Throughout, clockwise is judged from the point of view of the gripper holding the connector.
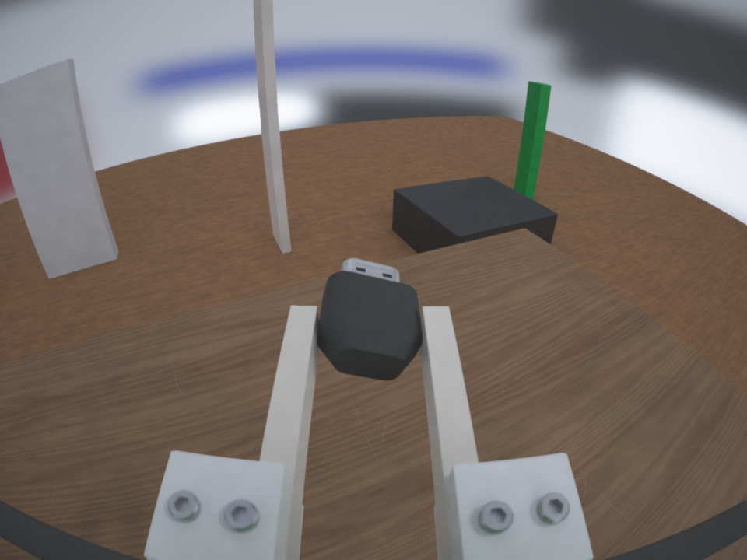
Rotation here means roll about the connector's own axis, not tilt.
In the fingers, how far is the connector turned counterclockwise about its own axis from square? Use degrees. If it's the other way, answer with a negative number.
-16
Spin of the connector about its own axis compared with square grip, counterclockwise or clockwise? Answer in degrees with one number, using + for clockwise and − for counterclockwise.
16
